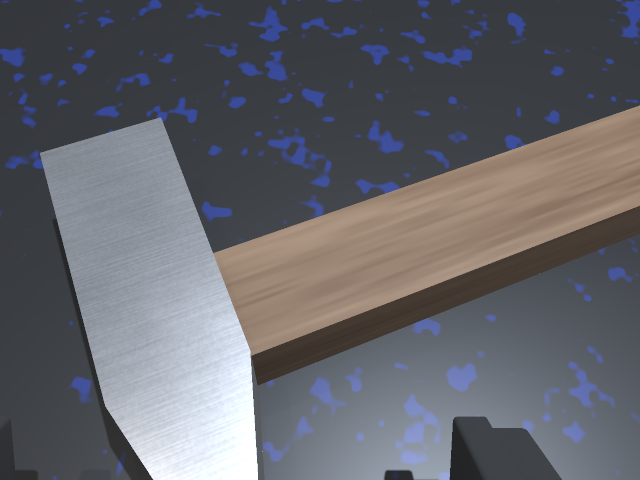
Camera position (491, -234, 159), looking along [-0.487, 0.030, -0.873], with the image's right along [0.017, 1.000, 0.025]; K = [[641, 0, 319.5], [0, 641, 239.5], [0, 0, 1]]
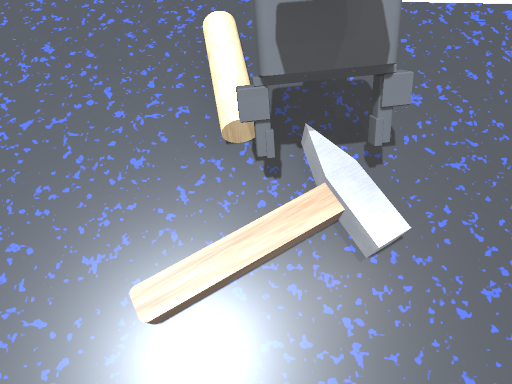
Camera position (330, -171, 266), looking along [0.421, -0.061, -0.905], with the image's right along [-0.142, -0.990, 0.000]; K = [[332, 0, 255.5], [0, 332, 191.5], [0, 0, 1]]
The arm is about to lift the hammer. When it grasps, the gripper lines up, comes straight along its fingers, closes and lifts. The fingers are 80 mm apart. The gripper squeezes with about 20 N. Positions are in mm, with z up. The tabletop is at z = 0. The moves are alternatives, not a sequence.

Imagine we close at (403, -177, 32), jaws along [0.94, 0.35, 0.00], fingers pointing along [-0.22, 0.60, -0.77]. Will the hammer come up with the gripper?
No.

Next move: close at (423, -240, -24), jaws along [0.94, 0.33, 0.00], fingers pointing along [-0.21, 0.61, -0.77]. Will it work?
No.
